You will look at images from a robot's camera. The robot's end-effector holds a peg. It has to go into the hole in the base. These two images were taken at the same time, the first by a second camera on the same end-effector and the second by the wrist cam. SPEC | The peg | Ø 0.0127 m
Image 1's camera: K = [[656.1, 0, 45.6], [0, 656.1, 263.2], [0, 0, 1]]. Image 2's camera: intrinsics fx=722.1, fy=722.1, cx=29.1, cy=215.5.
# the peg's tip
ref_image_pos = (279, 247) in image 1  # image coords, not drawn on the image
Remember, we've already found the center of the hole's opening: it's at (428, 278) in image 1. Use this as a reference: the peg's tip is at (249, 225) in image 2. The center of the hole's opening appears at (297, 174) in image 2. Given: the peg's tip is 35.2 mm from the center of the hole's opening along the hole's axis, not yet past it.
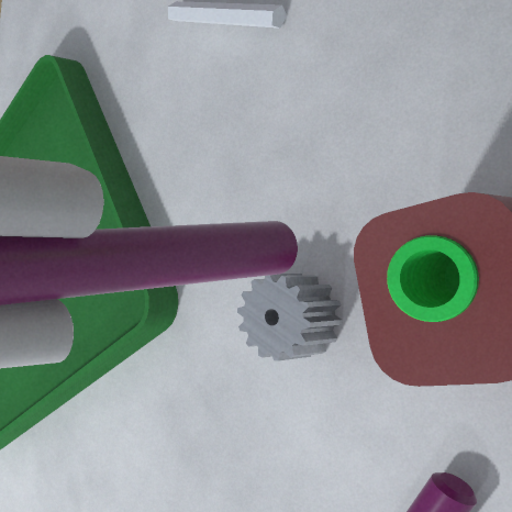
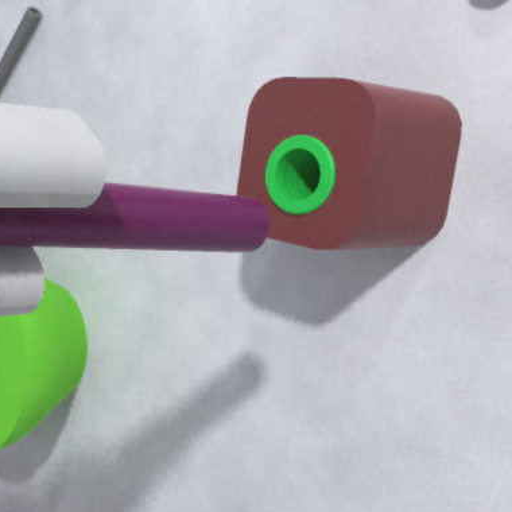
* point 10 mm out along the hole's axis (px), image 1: (407, 279)
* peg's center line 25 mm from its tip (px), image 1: (203, 253)
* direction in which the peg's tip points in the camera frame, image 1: [0.85, -0.07, 0.52]
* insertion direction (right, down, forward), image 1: [0.83, 0.00, 0.55]
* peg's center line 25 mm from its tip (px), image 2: (175, 220)
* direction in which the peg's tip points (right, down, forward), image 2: [0.80, 0.05, 0.60]
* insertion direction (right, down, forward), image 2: [0.83, 0.00, 0.55]
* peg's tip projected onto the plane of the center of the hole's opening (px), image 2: (341, 224)
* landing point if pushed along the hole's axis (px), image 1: (362, 249)
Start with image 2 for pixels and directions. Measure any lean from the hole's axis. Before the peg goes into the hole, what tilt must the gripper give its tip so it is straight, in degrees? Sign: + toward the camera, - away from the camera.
+3°
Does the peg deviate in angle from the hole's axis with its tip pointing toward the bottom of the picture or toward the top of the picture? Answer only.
down
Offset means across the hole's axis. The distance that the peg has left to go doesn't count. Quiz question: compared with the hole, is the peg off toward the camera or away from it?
Toward it
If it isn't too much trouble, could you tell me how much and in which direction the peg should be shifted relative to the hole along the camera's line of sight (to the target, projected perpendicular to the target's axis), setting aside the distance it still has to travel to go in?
13.6 mm away from the camera
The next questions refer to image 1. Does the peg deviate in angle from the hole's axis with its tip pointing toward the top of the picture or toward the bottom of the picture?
up
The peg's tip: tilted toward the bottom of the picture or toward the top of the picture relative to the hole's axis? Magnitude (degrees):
up, 4 deg
